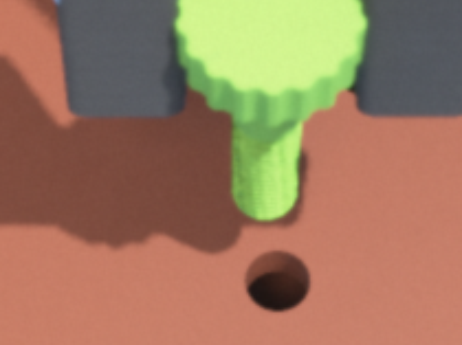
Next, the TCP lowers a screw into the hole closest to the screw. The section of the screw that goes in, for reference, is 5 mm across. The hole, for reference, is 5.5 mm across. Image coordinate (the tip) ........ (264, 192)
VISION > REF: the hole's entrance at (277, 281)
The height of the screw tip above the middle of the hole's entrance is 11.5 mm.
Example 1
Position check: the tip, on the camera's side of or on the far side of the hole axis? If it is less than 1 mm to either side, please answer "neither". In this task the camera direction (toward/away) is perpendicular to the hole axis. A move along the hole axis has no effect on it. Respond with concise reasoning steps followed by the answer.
Tip at (264, 192), hole at (277, 281)
Gap along the axis ≈ 11.5 mm
Pushed straight in, it lands at (262, 250)
Its miss has a component of 29.8 px away from the camera
Scale that way ≈ 11.11 px/mm
Offset = 29.8 / 11.11 = 2.7 mm
Answer: Far side

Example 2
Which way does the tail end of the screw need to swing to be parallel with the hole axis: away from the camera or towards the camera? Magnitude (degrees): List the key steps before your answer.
Tip at (264, 192)
20 mm back along its center line: (269, 63)
If it were straight, that would be at (269, 64)
The difference has a component of 0.7 px away from the camera
At about 13.02 px/mm, that's 0.7 / 13.02 = 0.1 mm
Its tail end leans asin(0.1 / 20) = 0° that way
Answer: 0°

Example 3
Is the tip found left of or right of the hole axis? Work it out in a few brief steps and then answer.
Tip at (264, 192), hole at (277, 281)
Gap along the axis ≈ 11.5 mm
Pushed straight in, it lands at (262, 250)
Its miss has a component of 17.1 px left
Scale that way ≈ 12.02 px/mm
Offset = 17.1 / 12.02 = 1.4 mm
Answer: Left
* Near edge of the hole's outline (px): (276, 311)
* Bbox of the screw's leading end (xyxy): [233, 164, 295, 220]
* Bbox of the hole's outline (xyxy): [244, 250, 310, 311]
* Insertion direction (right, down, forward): [-0.02, 0.45, 0.89]
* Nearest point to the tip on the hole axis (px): (281, 224)
